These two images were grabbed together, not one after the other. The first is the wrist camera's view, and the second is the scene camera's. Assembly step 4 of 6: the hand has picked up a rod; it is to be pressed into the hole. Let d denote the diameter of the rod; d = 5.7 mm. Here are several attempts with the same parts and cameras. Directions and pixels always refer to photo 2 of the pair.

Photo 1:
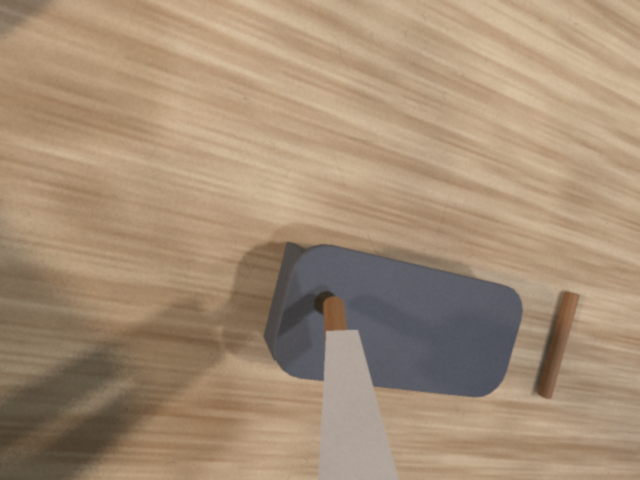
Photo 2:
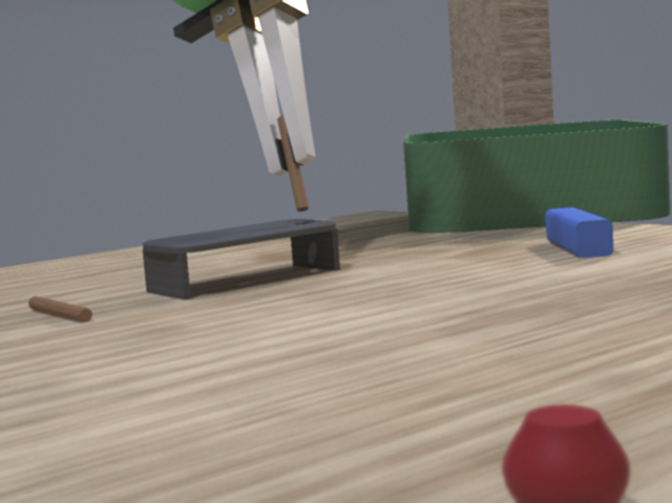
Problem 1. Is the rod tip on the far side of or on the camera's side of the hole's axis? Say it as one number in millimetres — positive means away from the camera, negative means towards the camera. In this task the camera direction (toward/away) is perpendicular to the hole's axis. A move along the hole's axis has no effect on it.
-1.1
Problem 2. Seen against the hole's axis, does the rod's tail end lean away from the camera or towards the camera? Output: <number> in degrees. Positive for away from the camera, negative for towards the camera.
26
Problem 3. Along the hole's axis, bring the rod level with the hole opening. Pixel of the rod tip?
[304, 223]
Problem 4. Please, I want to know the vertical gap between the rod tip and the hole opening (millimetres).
6.4 mm

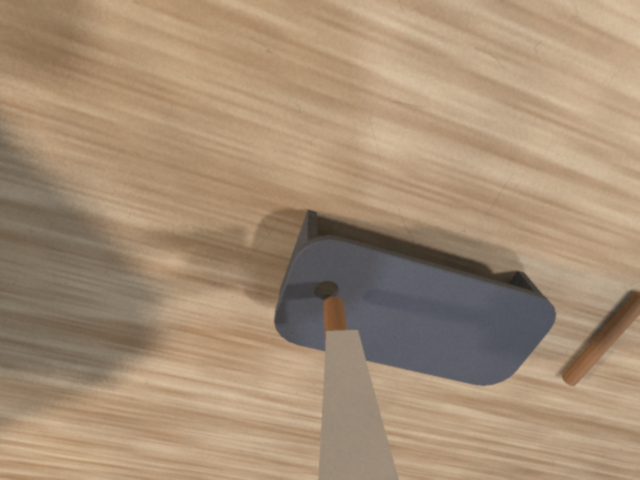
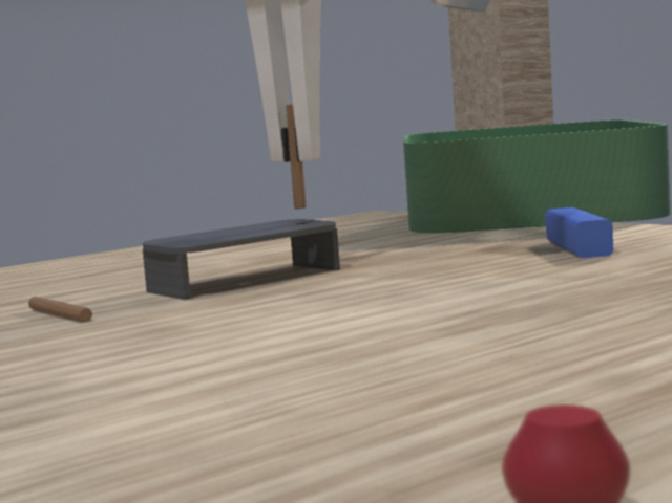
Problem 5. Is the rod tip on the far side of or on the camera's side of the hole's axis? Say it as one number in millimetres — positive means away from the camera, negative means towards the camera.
-1.8
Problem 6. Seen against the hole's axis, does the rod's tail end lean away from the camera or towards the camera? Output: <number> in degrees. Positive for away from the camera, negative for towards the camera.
0
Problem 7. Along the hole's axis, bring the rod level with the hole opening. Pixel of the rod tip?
[301, 223]
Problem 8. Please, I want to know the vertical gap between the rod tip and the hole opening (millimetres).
7.2 mm

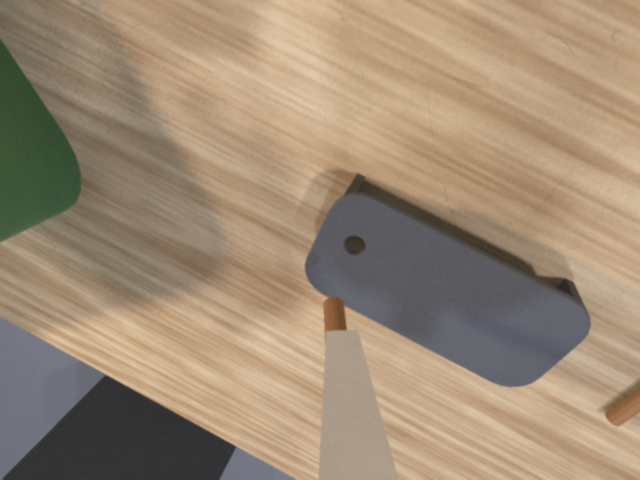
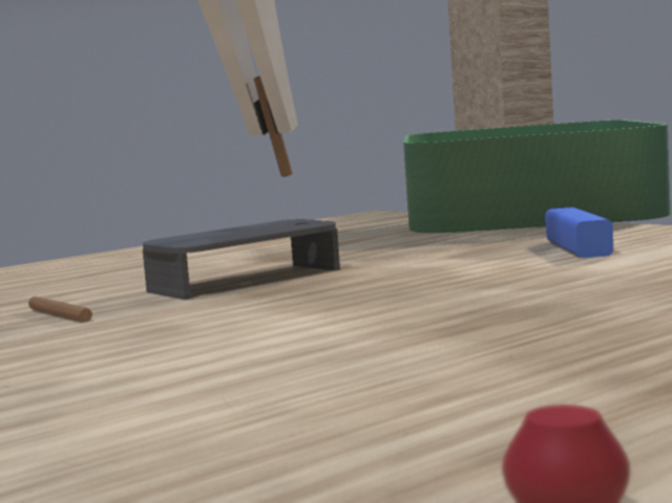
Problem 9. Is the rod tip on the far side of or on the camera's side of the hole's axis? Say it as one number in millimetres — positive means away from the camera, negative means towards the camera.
4.1
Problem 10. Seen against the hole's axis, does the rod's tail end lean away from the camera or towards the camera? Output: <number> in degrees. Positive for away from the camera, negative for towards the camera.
-15
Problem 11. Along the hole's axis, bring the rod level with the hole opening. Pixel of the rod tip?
[290, 223]
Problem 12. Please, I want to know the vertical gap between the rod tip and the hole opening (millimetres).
22.4 mm

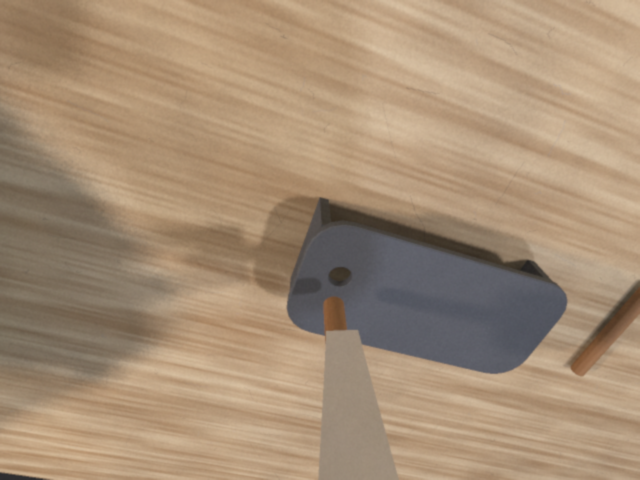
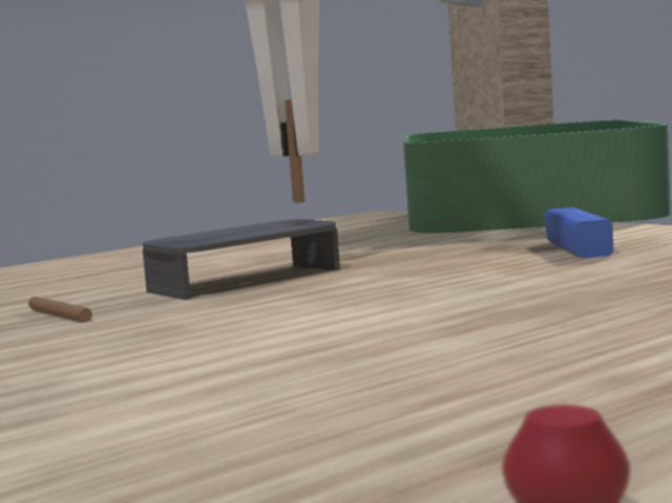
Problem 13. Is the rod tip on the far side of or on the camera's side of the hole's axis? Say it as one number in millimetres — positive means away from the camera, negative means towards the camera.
3.3
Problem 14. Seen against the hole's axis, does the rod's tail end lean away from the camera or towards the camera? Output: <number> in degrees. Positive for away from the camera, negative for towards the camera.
0
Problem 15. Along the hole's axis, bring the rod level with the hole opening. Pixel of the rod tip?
[300, 222]
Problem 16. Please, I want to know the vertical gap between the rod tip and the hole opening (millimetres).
9.5 mm

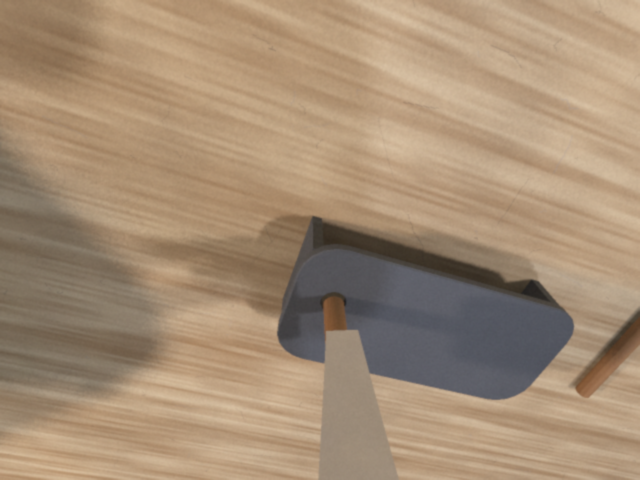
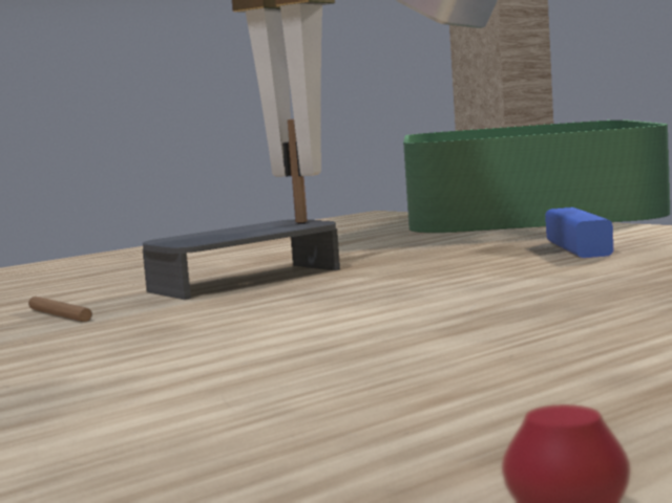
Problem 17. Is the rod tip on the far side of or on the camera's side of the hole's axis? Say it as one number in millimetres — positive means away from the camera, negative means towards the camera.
0.0
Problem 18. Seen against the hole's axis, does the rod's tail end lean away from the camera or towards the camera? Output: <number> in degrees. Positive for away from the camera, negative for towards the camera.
0
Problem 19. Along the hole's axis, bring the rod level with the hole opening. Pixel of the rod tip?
[301, 223]
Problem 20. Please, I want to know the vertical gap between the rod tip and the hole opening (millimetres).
0.6 mm
